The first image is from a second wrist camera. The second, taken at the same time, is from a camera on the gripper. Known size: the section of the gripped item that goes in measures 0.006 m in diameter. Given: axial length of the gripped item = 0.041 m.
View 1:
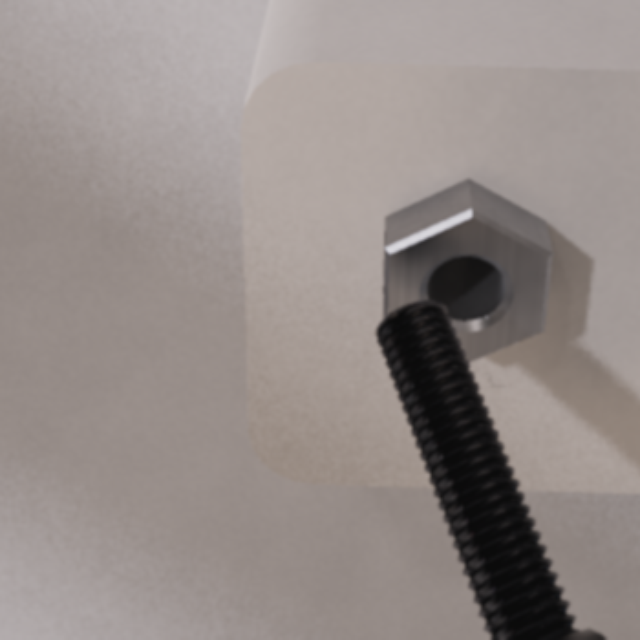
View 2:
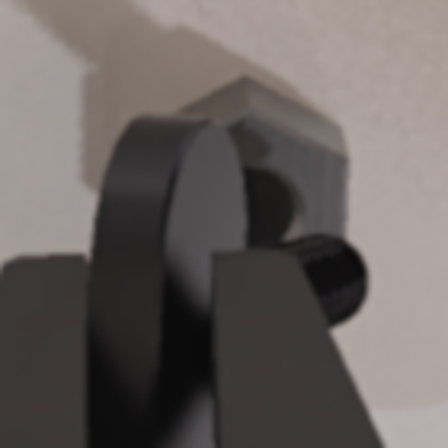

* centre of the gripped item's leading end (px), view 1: (410, 320)
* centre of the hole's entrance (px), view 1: (466, 293)
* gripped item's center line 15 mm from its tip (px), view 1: (482, 502)
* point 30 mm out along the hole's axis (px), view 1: (492, 583)
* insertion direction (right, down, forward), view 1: [0.02, -0.45, 0.89]
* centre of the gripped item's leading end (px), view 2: (326, 279)
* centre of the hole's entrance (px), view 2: (247, 215)
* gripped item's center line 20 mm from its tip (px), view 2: (241, 305)
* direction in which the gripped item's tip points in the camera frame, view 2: [0.30, 0.13, 0.94]
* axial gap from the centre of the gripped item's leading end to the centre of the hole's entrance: 0.0059 m
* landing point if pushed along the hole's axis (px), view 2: (317, 235)
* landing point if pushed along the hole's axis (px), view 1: (409, 276)
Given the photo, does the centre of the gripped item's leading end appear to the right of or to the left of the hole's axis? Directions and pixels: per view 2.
right
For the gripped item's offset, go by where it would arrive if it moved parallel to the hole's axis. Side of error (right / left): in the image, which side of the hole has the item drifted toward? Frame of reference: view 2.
Right
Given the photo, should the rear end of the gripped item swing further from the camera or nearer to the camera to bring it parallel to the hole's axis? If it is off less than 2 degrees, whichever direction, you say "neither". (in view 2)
further
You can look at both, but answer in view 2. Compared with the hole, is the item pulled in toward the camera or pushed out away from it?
Pushed out
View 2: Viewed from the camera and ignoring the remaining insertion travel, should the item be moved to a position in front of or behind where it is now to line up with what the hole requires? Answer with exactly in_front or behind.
in_front
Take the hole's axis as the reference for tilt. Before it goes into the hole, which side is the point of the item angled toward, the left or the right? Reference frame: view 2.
It's angled toward the right.
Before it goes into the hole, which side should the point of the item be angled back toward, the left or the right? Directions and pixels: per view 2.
It should be angled back toward the left.
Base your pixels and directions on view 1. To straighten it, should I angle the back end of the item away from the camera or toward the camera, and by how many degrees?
Toward the camera, 26 degrees
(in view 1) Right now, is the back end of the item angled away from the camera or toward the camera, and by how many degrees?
Away from the camera, 26 degrees
